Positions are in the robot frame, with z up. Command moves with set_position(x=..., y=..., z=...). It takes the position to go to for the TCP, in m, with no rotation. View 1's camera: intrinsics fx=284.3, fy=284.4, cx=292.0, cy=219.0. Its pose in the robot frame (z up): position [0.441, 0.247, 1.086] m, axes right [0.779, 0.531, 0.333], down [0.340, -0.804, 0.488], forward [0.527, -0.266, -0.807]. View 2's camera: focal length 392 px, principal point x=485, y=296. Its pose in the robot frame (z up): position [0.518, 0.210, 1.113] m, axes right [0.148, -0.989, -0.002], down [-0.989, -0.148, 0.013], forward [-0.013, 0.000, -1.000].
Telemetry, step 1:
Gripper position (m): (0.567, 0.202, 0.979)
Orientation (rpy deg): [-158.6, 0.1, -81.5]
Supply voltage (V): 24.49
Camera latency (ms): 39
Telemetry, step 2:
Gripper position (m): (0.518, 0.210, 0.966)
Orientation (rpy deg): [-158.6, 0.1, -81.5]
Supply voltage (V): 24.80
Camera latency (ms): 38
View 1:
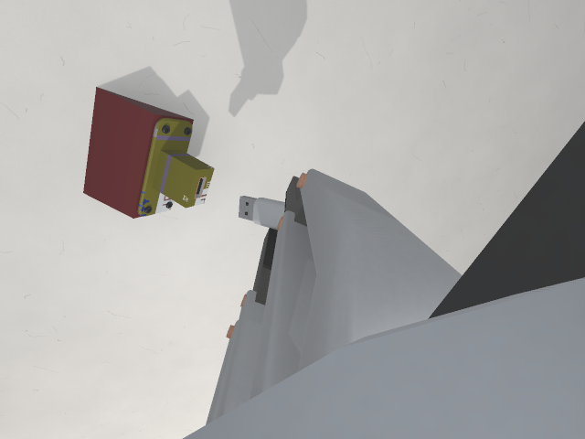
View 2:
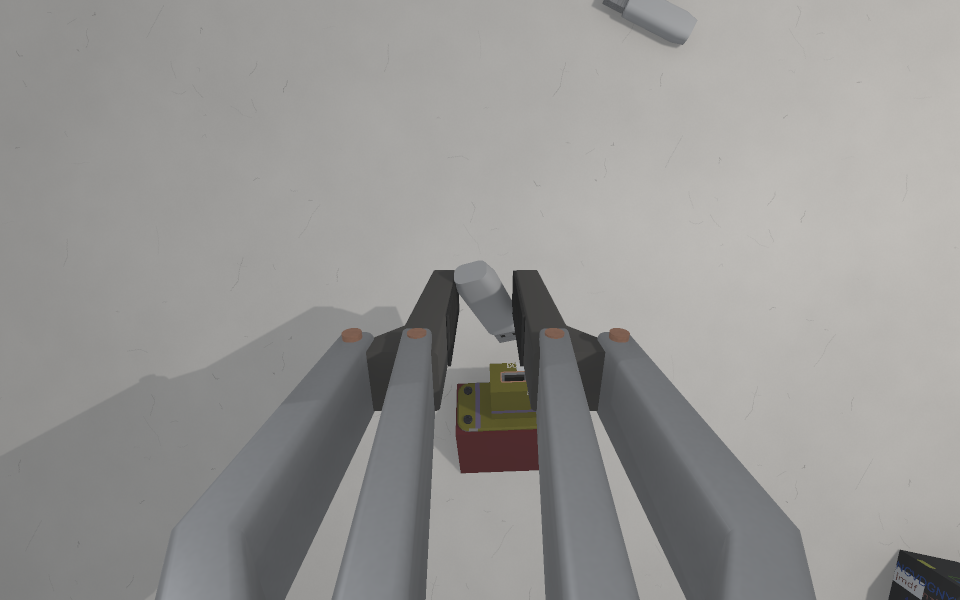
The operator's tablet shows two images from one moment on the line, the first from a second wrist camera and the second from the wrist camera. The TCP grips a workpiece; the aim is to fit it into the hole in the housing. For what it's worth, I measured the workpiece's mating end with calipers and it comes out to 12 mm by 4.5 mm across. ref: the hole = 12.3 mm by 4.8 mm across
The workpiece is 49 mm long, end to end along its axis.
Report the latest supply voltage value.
24.80 V
